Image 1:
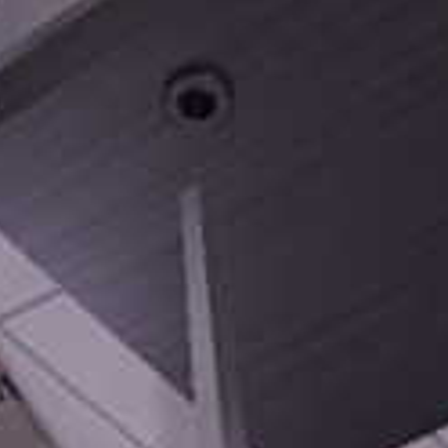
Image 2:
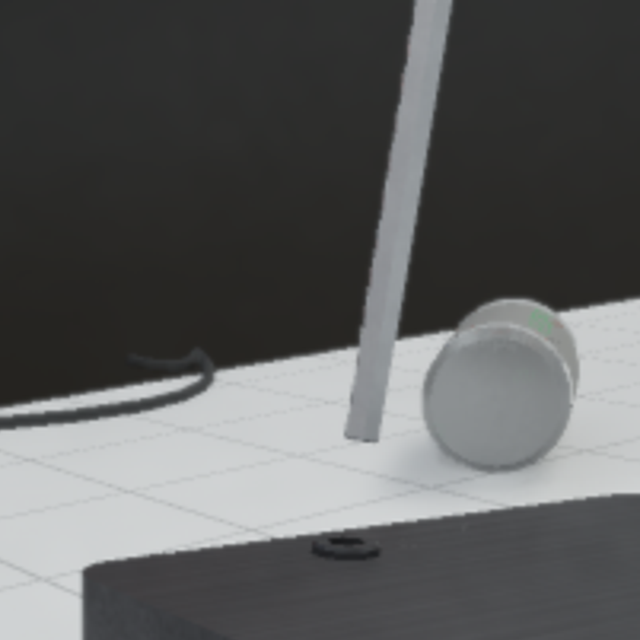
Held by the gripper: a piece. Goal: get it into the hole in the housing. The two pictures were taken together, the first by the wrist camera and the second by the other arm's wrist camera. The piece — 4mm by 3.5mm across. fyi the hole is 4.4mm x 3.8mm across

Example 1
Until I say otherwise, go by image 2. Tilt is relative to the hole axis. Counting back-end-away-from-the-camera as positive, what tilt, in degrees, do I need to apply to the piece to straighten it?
-9 degrees
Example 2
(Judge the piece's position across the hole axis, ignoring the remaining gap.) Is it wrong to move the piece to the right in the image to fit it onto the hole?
Yes
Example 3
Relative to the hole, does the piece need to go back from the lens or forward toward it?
Back from the lens, 2.8 mm.
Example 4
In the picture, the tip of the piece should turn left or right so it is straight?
right
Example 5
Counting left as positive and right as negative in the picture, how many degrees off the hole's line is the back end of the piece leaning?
-7°
